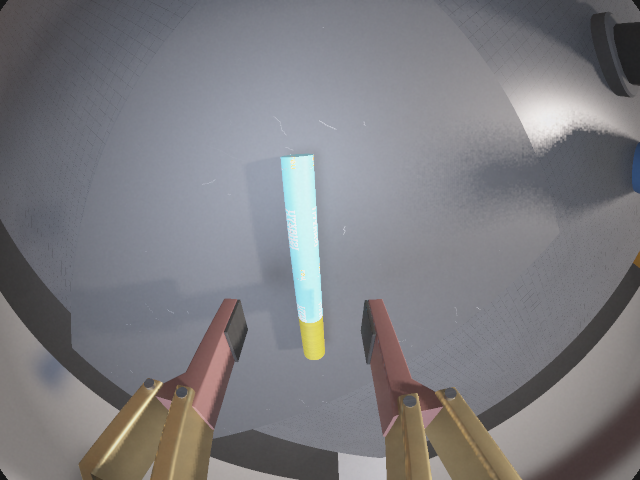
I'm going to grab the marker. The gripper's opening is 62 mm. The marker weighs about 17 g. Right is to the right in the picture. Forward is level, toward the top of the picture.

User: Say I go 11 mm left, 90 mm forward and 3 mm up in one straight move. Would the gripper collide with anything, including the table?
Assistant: No
